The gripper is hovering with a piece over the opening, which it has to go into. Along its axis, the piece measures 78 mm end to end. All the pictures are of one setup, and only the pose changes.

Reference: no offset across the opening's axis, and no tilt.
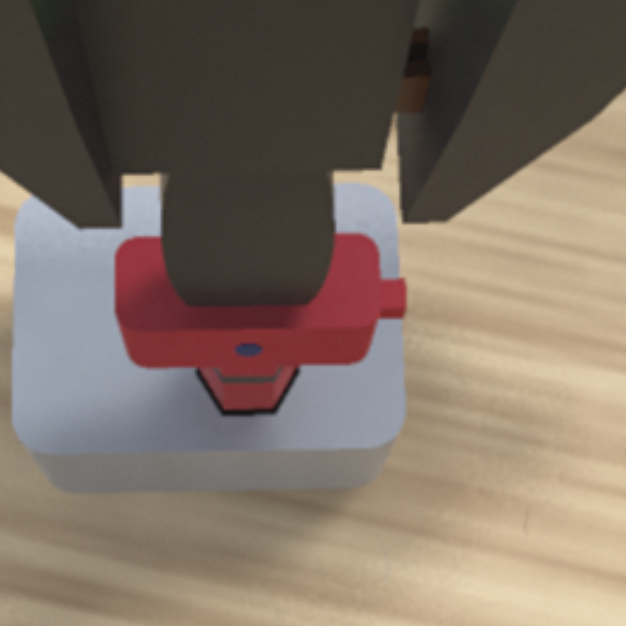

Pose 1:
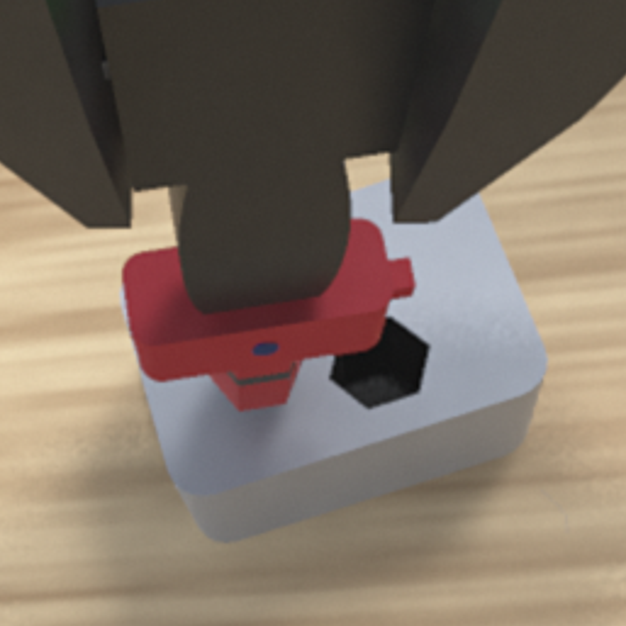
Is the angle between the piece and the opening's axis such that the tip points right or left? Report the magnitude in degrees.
left, 7°
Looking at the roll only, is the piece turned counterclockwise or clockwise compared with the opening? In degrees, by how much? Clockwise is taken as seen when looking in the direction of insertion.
clockwise, 7°
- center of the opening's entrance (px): (379, 362)
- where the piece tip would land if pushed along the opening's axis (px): (258, 380)

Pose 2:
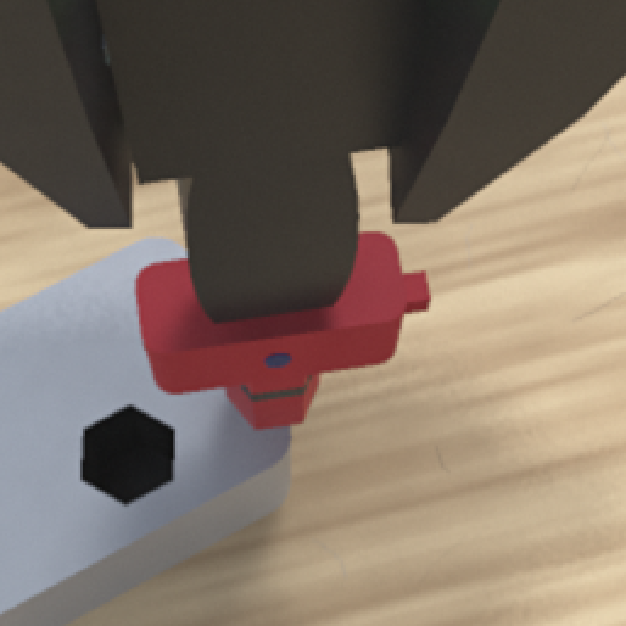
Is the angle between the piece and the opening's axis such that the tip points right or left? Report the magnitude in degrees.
0°
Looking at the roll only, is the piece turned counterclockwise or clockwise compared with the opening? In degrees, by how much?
clockwise, 21°
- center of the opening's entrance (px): (128, 454)
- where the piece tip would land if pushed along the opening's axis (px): (273, 391)

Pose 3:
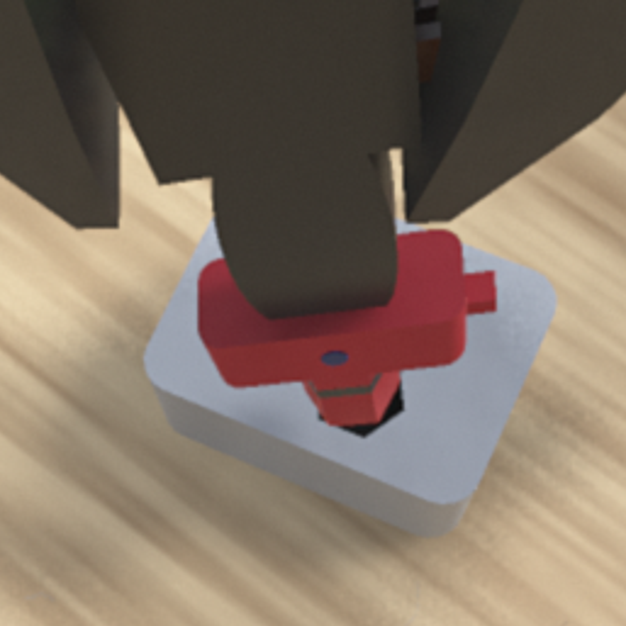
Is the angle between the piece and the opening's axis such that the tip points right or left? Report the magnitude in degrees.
right, 8°
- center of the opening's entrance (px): (358, 391)
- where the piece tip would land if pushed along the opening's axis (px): (350, 419)

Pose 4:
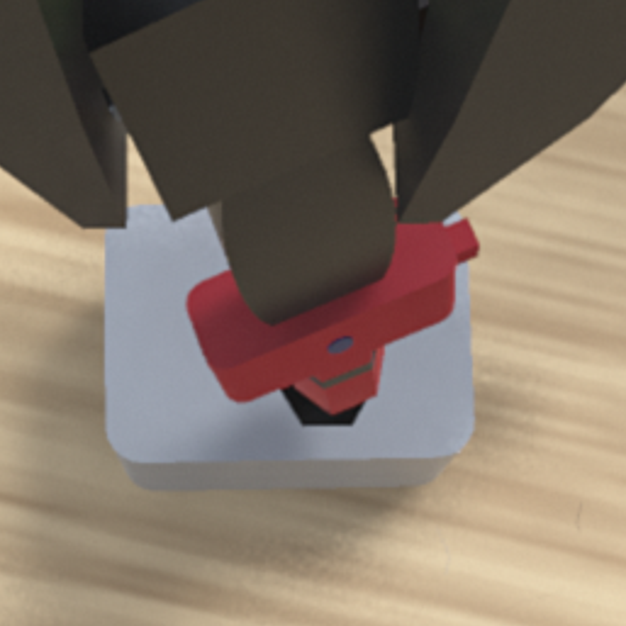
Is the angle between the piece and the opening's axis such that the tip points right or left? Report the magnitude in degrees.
right, 12°
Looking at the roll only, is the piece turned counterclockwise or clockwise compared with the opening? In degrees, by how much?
counterclockwise, 19°
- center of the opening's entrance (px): (326, 383)
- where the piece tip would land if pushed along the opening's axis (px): (334, 393)

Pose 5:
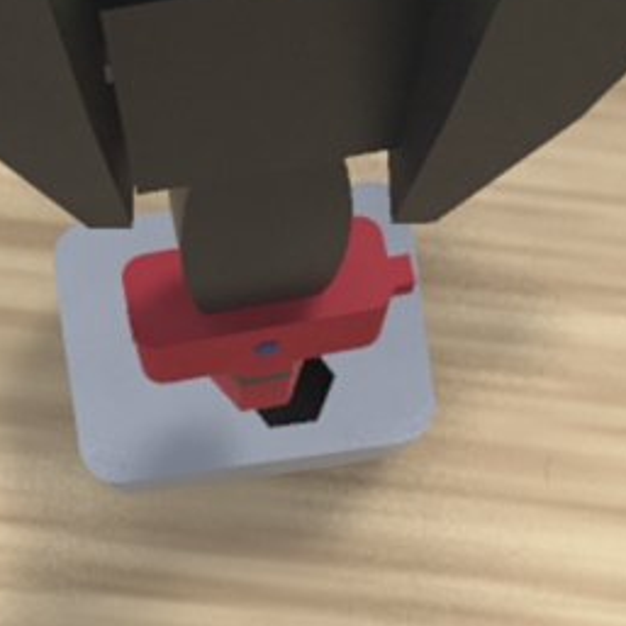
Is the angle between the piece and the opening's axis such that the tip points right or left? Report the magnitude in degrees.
left, 1°
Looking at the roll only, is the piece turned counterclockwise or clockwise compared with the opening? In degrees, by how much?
counterclockwise, 3°
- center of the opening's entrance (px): (287, 382)
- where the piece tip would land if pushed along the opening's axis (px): (256, 388)

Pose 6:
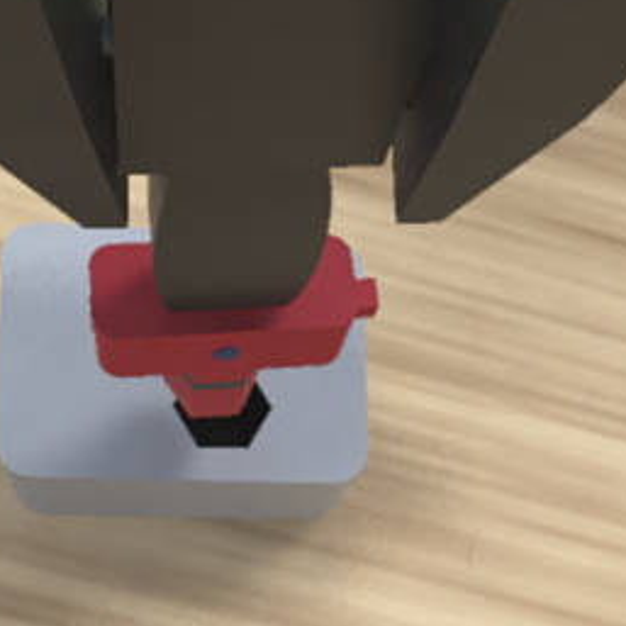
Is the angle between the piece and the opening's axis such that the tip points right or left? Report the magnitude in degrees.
0°
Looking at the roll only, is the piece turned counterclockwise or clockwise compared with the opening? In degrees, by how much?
counterclockwise, 6°
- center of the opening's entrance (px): (222, 406)
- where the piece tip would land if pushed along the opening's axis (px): (206, 402)

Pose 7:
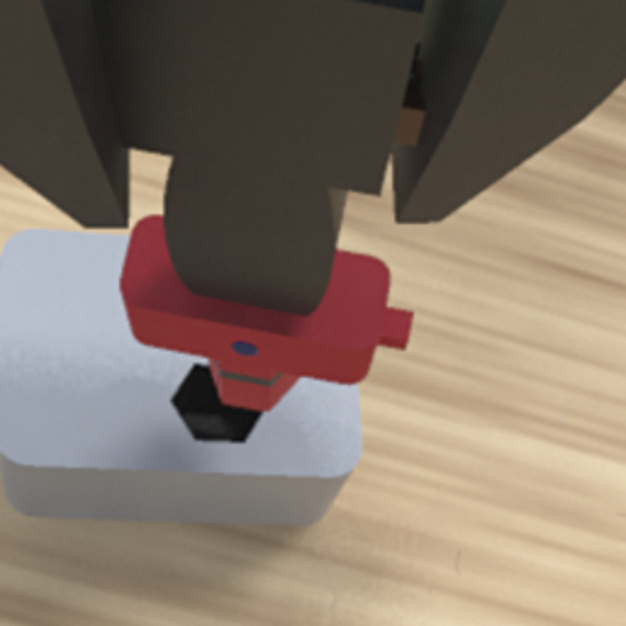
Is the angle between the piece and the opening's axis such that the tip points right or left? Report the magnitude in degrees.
right, 7°
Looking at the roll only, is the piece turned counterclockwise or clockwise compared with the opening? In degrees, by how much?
clockwise, 13°
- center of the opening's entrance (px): (219, 402)
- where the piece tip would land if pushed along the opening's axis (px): (242, 409)
